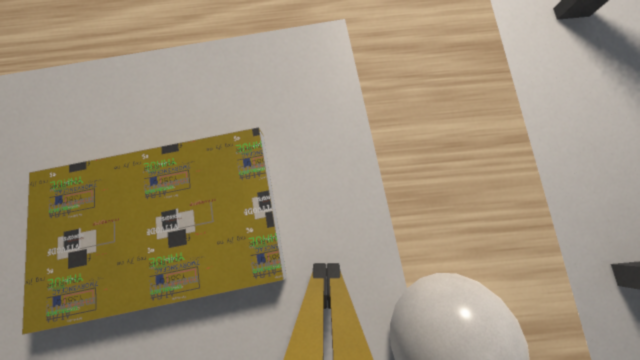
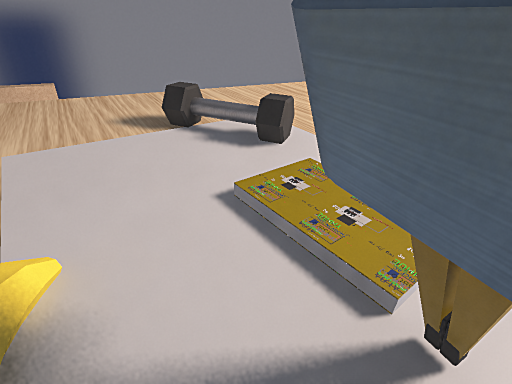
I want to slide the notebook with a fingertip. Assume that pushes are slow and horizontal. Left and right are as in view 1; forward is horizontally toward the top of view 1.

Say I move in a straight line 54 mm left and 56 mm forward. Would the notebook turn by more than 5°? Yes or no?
Yes
